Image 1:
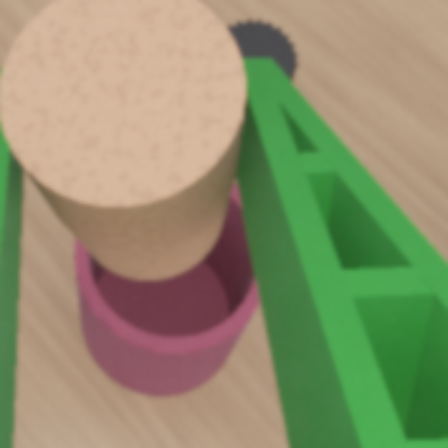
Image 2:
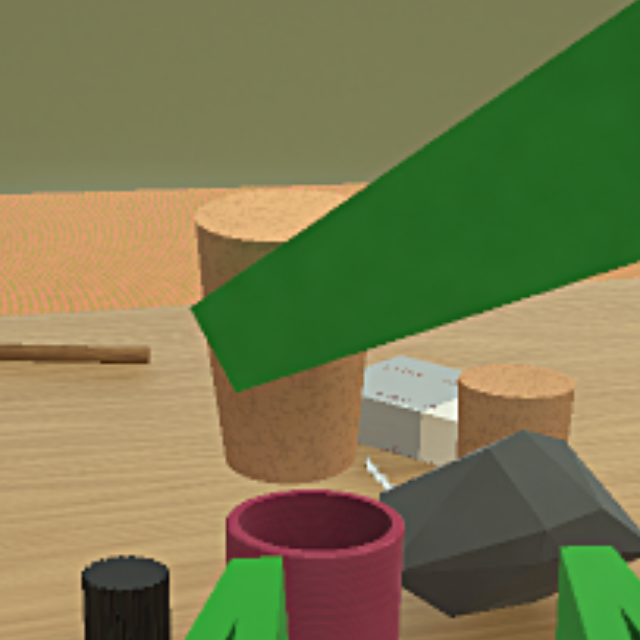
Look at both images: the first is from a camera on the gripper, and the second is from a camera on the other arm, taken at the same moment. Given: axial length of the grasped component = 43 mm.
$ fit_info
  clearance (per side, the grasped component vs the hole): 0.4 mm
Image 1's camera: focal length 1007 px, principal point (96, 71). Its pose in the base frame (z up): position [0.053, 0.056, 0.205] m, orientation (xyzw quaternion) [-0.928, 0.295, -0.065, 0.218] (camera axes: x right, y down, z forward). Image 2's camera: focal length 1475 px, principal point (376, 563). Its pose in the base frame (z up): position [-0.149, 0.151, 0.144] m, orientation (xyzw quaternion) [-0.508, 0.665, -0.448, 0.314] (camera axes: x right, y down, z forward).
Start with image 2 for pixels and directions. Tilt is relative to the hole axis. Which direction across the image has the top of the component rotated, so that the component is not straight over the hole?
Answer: Left
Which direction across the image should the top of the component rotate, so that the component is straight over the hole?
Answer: Right
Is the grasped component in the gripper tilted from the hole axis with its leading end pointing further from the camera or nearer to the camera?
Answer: further
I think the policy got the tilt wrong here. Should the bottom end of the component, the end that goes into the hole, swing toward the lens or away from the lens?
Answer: toward
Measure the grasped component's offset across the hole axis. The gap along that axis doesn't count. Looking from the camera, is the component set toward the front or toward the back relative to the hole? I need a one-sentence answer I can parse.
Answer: It is set toward the front.
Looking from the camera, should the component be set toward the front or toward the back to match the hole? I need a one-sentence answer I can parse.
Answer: It should be set toward the back.
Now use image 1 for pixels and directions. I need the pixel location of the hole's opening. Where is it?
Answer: (172, 251)
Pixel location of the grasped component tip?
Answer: (149, 205)
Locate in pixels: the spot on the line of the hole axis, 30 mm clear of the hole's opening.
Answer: (185, 188)
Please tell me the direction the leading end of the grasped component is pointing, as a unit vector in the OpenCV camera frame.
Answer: [0.12, 0.44, 0.89]
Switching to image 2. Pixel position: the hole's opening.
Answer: (315, 520)
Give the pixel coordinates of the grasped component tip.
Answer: (291, 454)
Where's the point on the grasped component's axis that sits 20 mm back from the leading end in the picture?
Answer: (287, 346)
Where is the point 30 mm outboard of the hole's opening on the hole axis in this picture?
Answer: (318, 358)
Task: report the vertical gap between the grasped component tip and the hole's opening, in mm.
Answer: 13.4
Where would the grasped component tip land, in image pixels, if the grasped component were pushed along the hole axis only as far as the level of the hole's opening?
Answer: (290, 525)
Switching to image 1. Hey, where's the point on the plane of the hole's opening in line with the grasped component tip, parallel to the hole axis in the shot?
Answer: (145, 232)
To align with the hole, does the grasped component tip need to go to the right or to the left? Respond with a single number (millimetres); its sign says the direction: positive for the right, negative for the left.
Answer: 4.8
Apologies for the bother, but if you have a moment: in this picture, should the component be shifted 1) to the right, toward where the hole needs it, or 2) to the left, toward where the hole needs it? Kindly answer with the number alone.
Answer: 1
